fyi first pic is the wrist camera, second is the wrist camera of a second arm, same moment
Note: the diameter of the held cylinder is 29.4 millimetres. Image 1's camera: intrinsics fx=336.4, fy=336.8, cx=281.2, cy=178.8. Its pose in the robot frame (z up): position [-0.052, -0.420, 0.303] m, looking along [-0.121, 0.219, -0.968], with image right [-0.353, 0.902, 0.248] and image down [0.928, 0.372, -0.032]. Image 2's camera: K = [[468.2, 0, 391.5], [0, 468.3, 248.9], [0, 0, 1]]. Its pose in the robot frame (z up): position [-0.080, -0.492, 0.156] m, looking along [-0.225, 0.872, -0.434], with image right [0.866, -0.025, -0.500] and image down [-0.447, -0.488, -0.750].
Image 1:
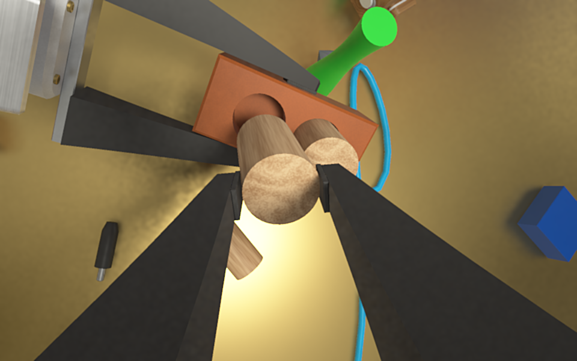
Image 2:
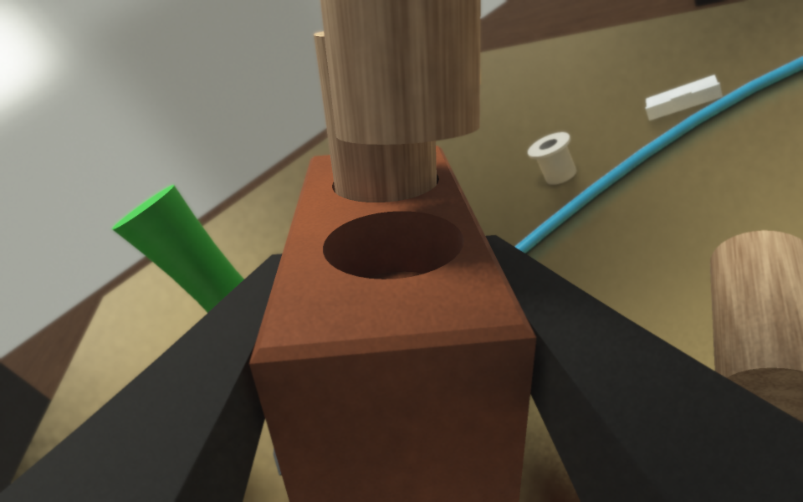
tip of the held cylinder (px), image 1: [265, 142]
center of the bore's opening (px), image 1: [259, 120]
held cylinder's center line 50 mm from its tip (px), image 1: [279, 182]
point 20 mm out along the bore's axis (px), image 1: [259, 128]
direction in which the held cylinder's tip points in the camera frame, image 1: [-0.15, -0.41, 0.90]
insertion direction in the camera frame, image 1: [-0.07, -0.38, 0.92]
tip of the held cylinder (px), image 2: [407, 129]
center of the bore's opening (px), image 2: [392, 240]
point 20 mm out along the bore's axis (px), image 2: [385, 152]
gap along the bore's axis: 23 mm
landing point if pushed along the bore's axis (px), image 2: [412, 228]
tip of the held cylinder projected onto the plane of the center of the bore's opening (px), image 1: [264, 131]

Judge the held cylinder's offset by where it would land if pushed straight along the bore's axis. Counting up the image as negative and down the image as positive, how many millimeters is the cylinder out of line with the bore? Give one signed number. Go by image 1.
+6 mm

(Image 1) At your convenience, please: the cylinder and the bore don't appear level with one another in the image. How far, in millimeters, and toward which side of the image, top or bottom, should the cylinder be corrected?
Toward the top, 6 mm

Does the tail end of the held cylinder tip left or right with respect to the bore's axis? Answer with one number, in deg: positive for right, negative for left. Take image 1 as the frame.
5

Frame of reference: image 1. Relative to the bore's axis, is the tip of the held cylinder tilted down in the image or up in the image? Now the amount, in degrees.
up, 2 deg

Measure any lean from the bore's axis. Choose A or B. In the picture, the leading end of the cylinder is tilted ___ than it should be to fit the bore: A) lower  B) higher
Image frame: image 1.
B

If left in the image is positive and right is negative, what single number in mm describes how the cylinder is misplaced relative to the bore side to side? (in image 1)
-3 mm

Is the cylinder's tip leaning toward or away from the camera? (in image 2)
It's leaning toward the camera.

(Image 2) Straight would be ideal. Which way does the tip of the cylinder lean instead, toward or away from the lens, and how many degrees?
Toward the lens, 6°
